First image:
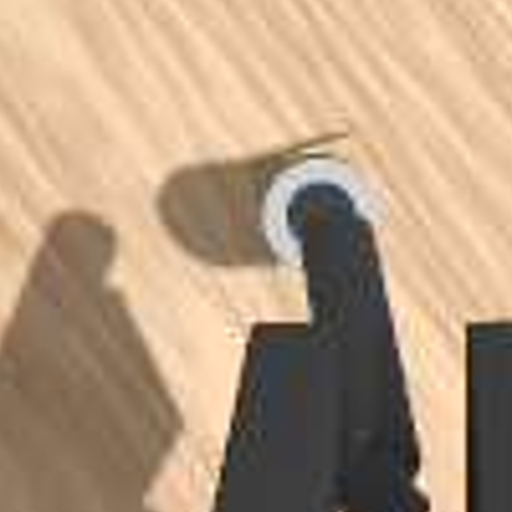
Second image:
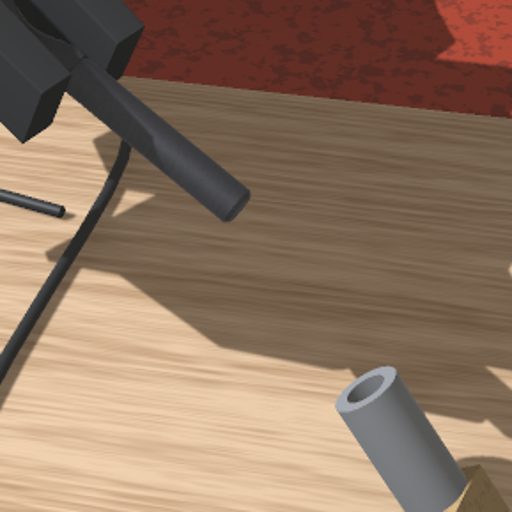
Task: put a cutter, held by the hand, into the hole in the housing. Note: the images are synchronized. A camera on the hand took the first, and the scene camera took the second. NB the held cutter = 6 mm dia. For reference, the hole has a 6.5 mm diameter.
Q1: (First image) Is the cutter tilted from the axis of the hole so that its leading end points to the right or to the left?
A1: Left

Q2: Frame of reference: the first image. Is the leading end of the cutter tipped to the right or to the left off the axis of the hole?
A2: Left

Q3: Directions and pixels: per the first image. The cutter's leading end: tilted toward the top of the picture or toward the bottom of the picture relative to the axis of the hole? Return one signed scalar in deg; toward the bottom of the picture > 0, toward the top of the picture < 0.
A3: -26
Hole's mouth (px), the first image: x=321, y=216
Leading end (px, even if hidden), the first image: x=337, y=239
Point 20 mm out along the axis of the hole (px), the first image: x=323, y=228
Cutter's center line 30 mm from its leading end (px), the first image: x=375, y=453
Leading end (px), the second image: x=240, y=209
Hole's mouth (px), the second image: x=365, y=388
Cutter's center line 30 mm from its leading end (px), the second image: x=82, y=79
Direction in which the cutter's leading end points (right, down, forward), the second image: [0.77, 0.62, -0.12]
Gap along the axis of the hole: 33 mm
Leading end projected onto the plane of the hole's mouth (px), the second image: x=361, y=392
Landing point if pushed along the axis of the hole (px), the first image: x=330, y=217
